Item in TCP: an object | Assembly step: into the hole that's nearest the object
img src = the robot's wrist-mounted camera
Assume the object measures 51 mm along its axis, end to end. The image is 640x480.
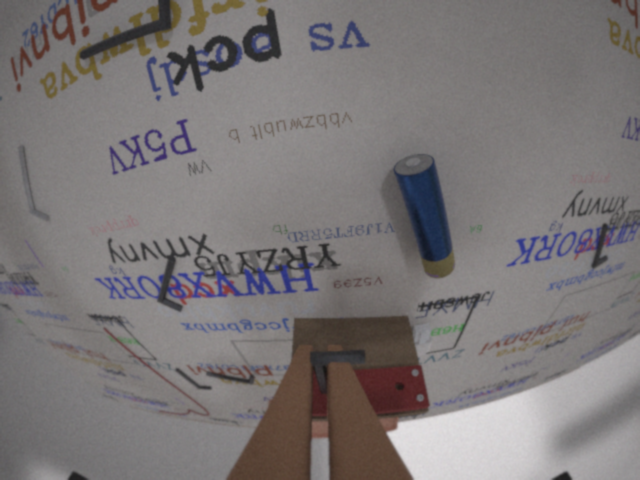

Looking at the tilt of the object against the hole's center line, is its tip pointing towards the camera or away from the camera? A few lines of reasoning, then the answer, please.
Tip at (324, 388)
50 mm back along its center line: (317, 357)
If it were straight, that would be at (326, 341)
The difference has a component of 15.6 px towards the camera
At about 2.33 px/mm, that's 15.6 / 2.33 = 6.7 mm
Its back end leans asin(6.7 / 50) = 8° that way, so its tip points away from the camera
Answer: away
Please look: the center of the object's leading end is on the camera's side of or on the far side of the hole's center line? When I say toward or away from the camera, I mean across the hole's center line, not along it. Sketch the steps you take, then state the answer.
Tip at (324, 388), hole at (324, 389)
Gap along the axis ≈ 11.9 mm
Pushed straight in, it lands at (324, 396)
Its miss has a component of 6.6 px towards the camera
Scale that way ≈ 1.61 px/mm
Offset = 6.6 / 1.61 = 4.1 mm
Answer: camera's side
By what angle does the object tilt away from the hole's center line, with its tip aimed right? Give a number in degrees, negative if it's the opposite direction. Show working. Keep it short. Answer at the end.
Tip at (324, 388)
50 mm back along its center line: (317, 357)
If it were straight, that would be at (326, 341)
The difference has a component of 8.1 px left
At about 2.74 px/mm, that's 8.1 / 2.74 = 3.0 mm
Its back end leans asin(3.0 / 50) = 3° that way, so its tip points right
Answer: 3
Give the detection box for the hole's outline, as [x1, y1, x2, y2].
[319, 385, 329, 393]
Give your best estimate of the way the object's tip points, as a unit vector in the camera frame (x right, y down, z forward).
[0.07, 0.69, 0.72]
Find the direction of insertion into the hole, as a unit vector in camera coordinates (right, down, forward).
[0.00, 0.78, 0.62]
